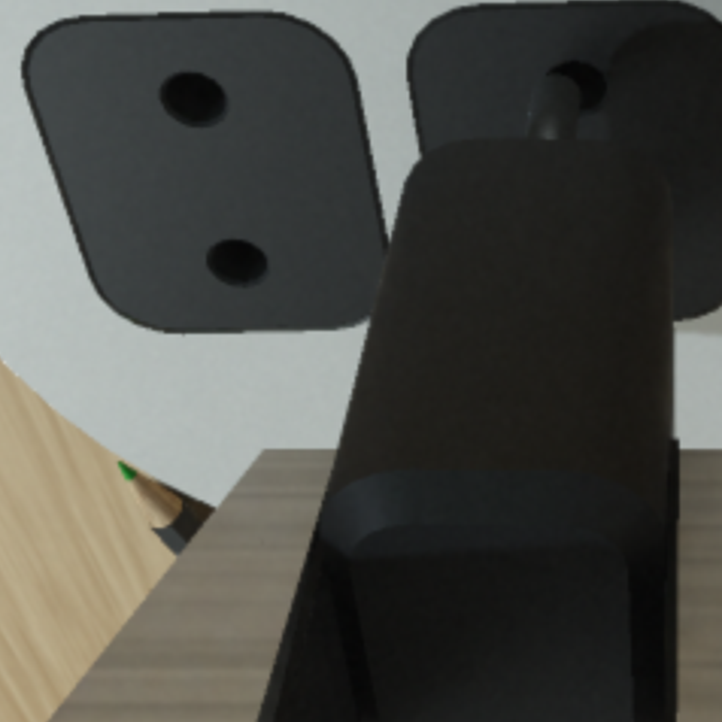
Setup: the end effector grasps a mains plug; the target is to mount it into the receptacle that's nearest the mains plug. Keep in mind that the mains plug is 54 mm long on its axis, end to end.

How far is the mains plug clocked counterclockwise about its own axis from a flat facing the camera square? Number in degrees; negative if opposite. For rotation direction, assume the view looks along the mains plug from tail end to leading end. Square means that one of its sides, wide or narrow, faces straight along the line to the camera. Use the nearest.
8

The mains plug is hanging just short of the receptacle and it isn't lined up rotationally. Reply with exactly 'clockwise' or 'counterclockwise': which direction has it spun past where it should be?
clockwise

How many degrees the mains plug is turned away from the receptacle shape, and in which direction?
2° clockwise

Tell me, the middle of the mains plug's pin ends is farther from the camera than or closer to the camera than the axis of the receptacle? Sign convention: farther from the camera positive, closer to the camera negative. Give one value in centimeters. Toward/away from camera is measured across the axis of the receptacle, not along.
0.05

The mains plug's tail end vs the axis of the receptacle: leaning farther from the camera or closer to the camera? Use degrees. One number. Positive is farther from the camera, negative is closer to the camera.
0

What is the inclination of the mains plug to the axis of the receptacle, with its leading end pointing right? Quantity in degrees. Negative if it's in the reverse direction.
0

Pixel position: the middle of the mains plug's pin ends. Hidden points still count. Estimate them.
(561, 177)

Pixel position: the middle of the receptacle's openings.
(584, 174)

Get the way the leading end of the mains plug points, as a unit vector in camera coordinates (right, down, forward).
[0.01, -0.60, 0.80]

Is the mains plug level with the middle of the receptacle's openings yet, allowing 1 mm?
yes

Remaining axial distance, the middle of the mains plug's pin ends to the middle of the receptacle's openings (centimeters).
0.02 cm

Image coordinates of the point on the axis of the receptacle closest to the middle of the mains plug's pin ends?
(584, 175)

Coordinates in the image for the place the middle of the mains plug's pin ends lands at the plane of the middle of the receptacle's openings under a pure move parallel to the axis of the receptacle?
(562, 176)

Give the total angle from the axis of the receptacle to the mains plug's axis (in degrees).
0°
